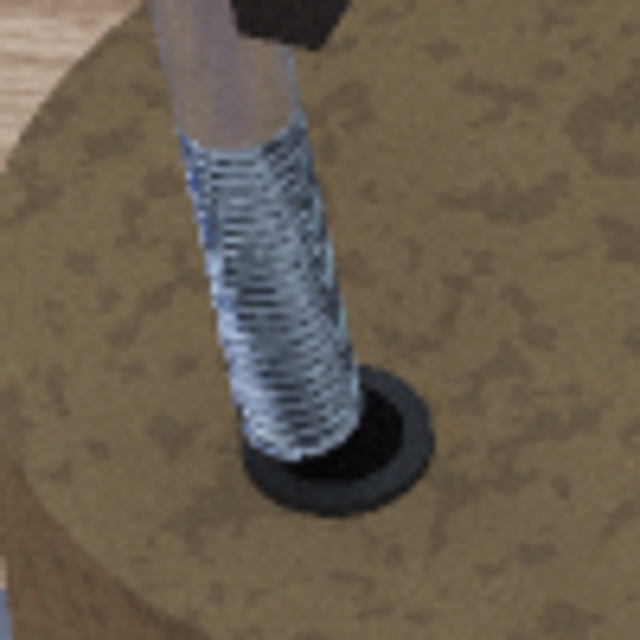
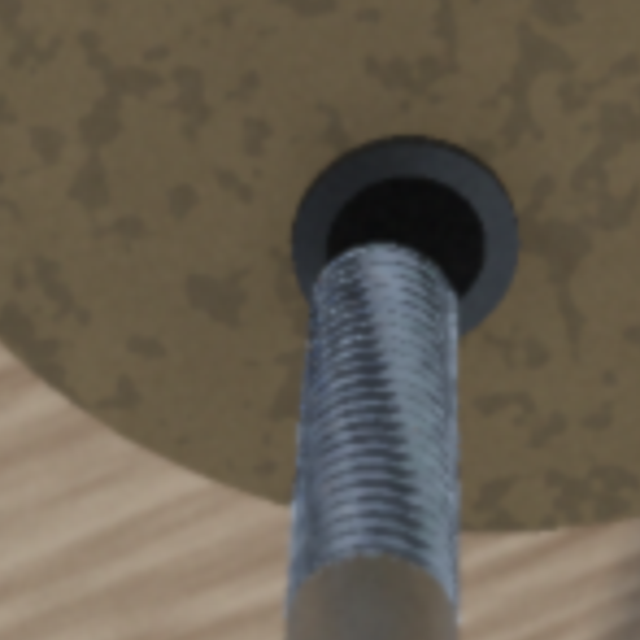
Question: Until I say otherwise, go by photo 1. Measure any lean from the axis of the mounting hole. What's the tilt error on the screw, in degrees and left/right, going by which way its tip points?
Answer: 5° right

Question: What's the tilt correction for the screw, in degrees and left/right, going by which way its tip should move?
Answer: 5° left

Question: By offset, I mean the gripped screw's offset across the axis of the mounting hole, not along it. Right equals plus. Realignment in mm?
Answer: 2 mm

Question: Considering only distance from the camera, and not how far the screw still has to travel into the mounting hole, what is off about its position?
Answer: It is too close to the camera
